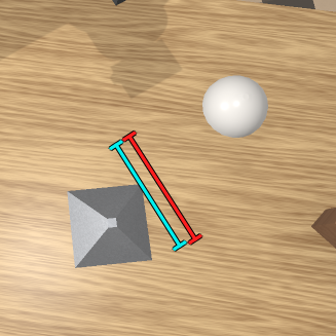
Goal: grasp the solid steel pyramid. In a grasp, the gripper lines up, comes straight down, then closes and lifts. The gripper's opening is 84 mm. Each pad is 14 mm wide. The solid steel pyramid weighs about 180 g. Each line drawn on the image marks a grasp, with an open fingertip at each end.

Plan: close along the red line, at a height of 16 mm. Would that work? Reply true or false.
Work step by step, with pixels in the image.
Open fingertips: (129, 136) and (195, 239)
Way in: clear.
Between the pads: nothing. They close 26 mm to the side of it.
Answer: false
